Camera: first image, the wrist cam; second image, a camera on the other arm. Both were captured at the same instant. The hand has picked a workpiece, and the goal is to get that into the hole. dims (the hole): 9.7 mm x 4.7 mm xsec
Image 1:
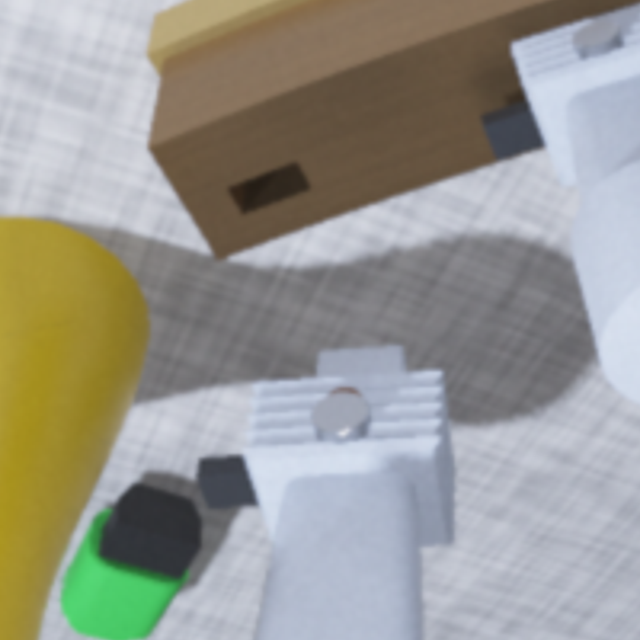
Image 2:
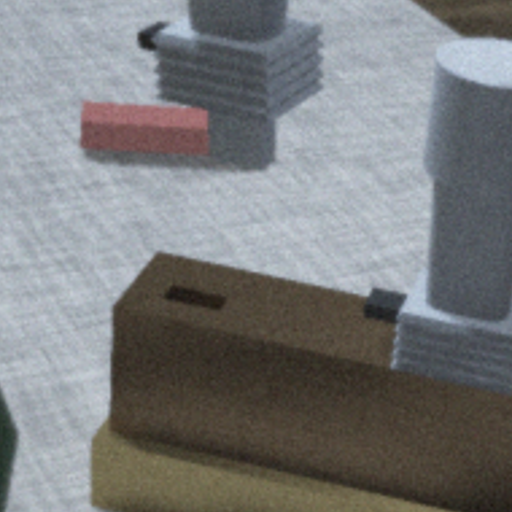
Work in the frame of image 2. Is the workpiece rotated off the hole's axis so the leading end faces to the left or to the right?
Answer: right

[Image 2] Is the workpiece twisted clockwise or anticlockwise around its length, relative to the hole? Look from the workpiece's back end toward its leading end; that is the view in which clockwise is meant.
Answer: clockwise

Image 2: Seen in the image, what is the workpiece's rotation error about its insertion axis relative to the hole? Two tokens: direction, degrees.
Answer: clockwise 14

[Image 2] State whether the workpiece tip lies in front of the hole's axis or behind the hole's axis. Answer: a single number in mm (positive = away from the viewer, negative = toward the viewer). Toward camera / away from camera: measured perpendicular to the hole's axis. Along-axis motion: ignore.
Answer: -9.5

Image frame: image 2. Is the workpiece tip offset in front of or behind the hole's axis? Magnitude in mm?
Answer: 9.5 mm in front

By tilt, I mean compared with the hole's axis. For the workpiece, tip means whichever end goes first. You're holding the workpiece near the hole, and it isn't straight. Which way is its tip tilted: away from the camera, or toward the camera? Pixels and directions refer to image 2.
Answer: toward

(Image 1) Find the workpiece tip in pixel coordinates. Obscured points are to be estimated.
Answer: (363, 361)

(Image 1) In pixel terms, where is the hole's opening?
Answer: (269, 188)

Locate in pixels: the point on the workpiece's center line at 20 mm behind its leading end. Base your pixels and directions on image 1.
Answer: (352, 498)

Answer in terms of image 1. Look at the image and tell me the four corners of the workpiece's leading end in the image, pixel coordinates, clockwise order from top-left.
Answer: (321, 350), (400, 345), (405, 371), (327, 376)

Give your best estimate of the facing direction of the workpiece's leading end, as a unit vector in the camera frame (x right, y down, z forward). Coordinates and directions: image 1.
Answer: [0.08, -0.83, 0.56]

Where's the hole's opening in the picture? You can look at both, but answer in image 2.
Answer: (195, 297)

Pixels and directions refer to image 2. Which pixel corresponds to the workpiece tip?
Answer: (242, 160)

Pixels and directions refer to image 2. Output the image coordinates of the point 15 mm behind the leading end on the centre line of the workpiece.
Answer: (239, 65)

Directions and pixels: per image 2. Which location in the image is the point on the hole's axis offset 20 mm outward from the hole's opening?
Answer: (201, 187)

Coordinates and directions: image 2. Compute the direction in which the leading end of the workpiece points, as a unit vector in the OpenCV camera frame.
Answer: [-0.02, 0.89, 0.45]

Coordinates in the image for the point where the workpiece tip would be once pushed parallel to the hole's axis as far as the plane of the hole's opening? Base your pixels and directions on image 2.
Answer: (231, 331)

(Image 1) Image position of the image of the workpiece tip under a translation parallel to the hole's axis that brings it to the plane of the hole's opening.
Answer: (354, 208)

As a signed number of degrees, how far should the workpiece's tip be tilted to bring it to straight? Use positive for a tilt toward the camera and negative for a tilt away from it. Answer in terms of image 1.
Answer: -2°

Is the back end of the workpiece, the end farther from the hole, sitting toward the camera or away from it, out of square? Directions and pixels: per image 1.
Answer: Away from it
